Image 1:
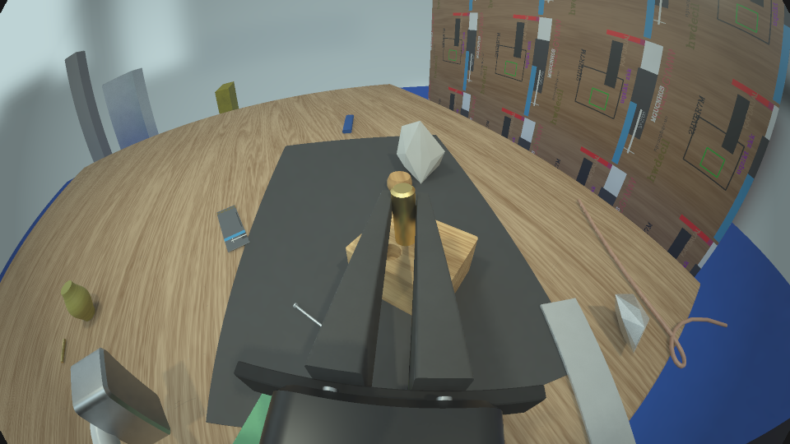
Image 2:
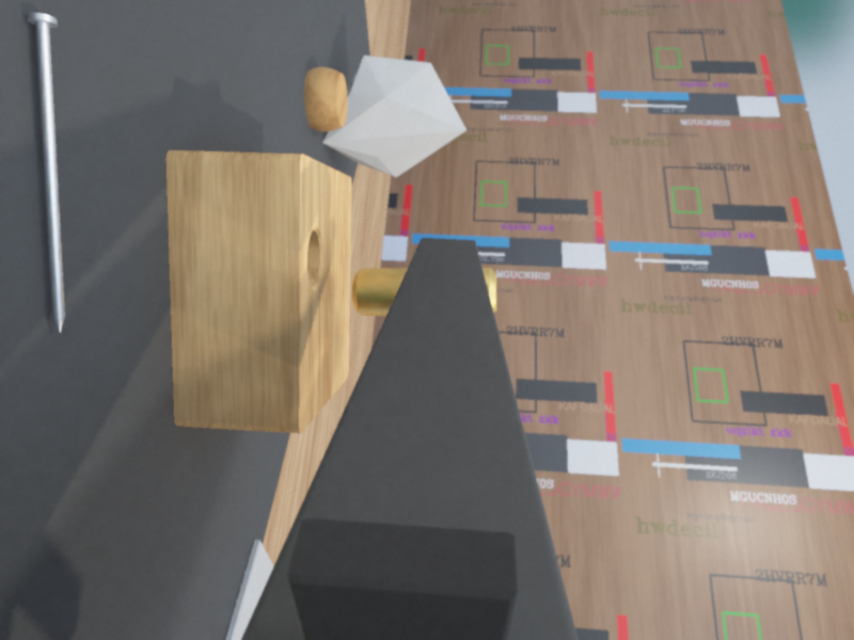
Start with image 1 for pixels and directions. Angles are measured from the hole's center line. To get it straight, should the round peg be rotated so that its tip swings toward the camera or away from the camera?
Toward the camera
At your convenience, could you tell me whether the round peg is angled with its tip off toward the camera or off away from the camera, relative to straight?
Away
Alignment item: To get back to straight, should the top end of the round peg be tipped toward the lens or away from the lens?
The top end should be tipped 2° away from the lens.
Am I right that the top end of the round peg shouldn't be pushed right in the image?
No
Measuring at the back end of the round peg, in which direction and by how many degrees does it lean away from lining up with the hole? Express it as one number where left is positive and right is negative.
+5°
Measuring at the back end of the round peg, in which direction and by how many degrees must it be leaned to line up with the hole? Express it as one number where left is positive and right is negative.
-5°
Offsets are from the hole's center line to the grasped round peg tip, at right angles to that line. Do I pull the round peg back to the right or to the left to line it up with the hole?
left
